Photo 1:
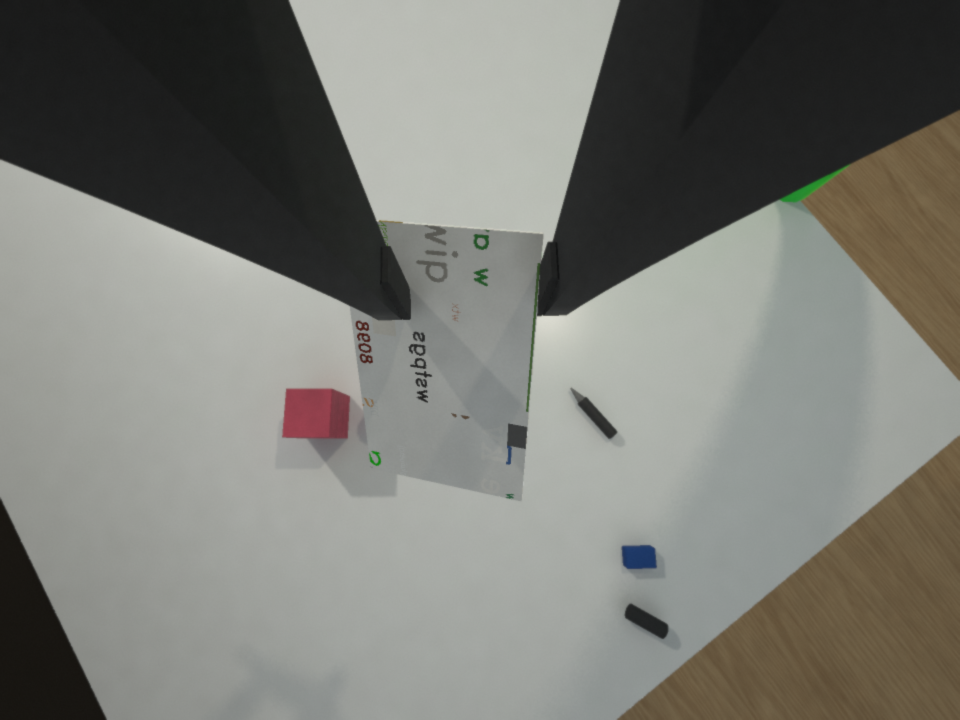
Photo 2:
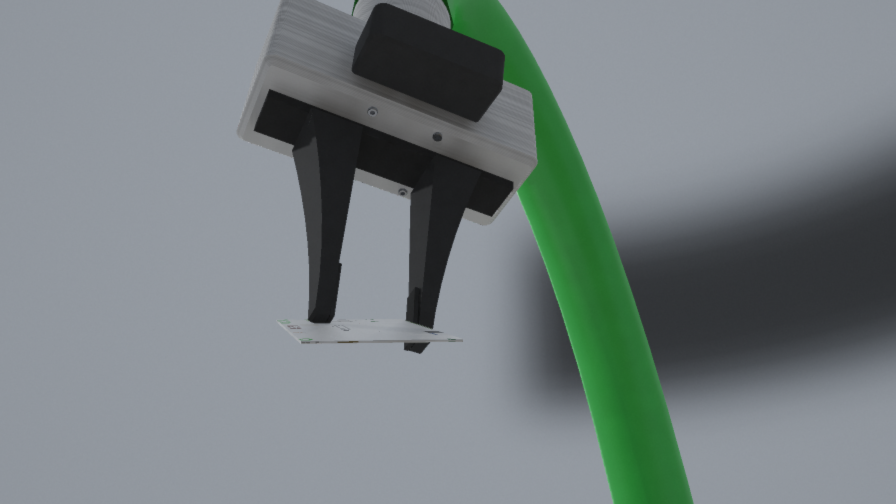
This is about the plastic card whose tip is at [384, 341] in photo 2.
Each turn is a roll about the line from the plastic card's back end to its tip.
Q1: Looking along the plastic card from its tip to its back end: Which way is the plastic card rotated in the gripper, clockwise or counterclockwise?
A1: Counterclockwise
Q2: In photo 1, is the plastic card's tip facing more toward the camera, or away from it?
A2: Away
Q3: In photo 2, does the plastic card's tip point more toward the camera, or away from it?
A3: Toward
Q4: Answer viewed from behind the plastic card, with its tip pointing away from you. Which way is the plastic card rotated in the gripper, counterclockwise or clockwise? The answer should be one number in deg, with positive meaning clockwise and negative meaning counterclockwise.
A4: 17
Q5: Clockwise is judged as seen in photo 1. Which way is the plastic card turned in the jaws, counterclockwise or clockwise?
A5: Clockwise
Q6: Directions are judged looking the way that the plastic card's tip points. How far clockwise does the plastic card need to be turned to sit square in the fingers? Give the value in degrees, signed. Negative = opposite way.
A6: -17
